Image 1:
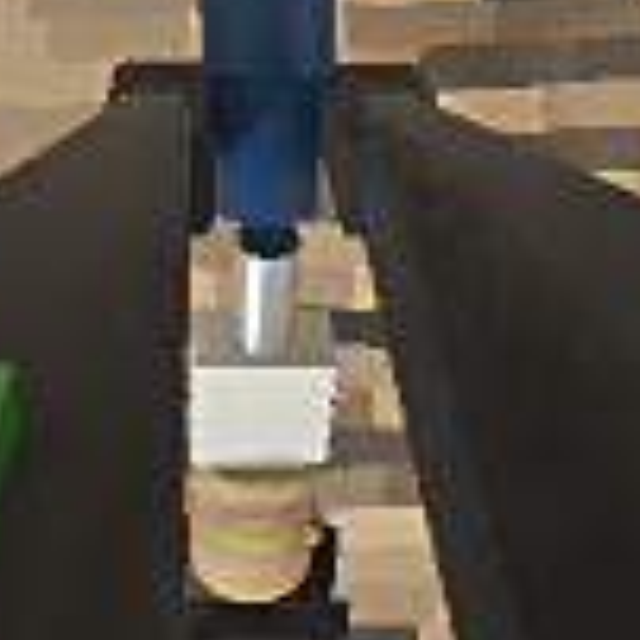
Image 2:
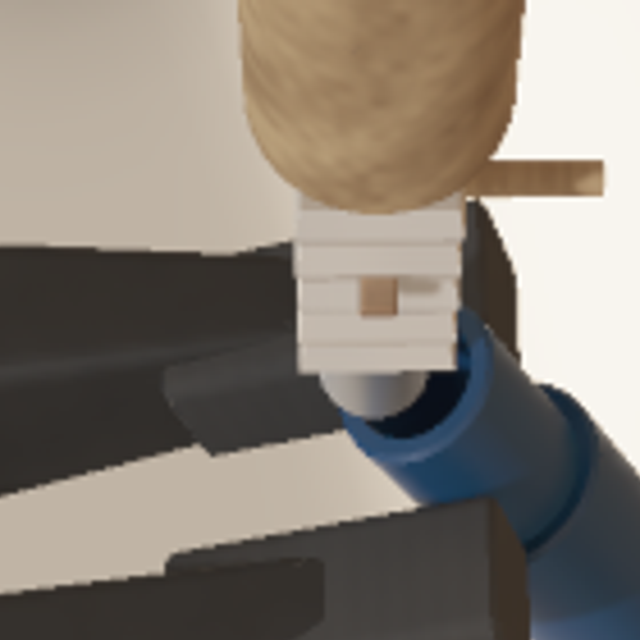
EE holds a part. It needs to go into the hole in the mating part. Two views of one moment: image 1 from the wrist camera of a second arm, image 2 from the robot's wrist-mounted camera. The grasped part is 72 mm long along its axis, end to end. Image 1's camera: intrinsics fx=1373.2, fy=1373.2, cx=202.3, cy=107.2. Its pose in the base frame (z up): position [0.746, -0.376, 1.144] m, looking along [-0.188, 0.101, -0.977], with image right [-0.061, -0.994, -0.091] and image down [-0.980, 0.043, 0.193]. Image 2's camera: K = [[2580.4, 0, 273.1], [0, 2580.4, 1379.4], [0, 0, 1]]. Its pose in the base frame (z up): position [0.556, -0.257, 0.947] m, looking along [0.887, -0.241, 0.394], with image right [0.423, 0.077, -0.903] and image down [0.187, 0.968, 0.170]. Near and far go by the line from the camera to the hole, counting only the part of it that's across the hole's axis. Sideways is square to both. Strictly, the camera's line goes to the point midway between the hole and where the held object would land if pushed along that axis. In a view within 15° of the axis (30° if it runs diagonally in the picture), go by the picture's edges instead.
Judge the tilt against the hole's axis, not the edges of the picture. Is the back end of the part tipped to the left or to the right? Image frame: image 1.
left

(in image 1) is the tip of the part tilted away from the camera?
no

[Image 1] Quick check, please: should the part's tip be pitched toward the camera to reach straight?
No

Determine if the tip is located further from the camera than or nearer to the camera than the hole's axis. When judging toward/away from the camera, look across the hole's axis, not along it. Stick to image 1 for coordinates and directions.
Nearer

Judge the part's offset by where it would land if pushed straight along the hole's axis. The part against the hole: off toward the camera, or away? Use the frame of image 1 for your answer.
toward the camera

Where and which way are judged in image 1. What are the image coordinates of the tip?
(268, 238)

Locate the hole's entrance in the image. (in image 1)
(266, 214)

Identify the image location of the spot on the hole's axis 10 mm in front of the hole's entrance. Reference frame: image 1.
(266, 303)

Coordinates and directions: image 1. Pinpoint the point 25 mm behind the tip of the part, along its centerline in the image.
(258, 400)

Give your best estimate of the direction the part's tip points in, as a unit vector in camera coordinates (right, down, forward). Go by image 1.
[0.02, -0.83, -0.56]

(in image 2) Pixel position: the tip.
(373, 369)

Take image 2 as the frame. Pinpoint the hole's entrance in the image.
(413, 378)

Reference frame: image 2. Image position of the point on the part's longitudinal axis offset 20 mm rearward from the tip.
(377, 200)

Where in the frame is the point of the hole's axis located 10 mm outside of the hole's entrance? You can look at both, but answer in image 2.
(347, 308)

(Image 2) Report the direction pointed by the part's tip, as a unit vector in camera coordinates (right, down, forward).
[0.03, 0.13, 0.99]

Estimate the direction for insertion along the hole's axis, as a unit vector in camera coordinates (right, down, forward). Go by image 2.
[0.48, 0.13, 0.87]

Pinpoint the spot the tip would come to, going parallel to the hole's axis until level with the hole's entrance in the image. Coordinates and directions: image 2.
(388, 384)

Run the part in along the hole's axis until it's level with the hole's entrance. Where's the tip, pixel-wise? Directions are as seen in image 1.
(268, 218)
